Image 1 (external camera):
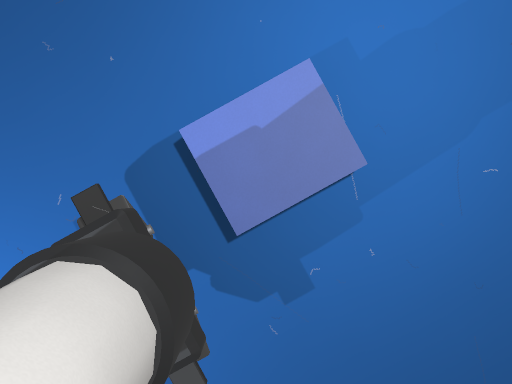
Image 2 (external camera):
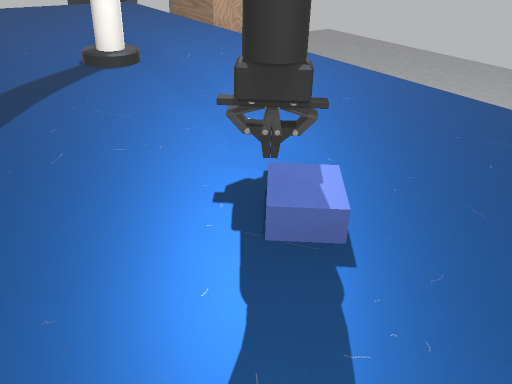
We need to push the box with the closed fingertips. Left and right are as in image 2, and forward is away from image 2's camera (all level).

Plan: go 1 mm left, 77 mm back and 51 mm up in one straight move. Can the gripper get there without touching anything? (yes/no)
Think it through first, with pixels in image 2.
Path of the gripper's tip: (270, 153) to (275, 131)
Height above the table: 15 mm to 66 mm
Nothing is in the way.
Answer: yes
